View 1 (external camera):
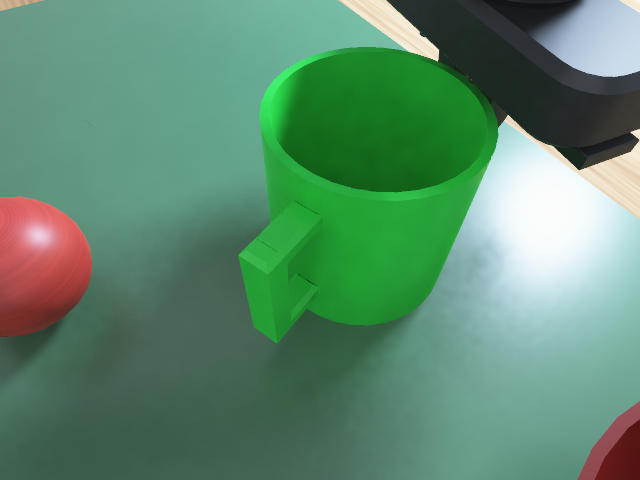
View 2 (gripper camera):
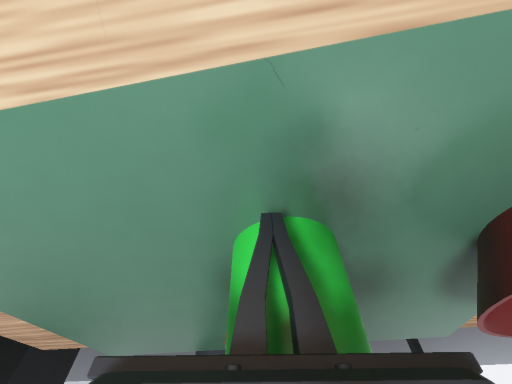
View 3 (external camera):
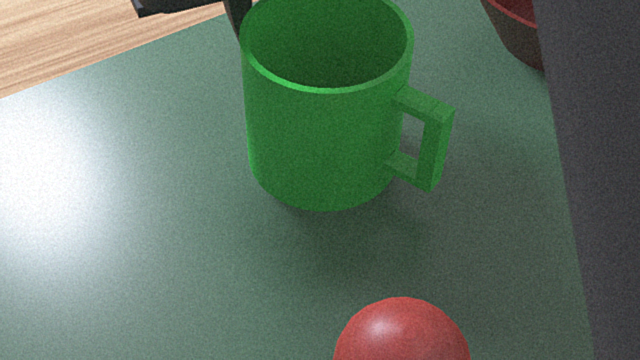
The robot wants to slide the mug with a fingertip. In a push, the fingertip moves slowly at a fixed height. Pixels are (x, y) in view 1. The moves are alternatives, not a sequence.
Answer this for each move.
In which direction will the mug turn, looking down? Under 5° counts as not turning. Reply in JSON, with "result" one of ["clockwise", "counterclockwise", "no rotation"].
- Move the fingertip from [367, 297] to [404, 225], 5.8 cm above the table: {"result": "counterclockwise"}
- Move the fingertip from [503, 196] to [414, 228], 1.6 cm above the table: {"result": "no rotation"}
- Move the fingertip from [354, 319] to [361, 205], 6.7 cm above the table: {"result": "no rotation"}
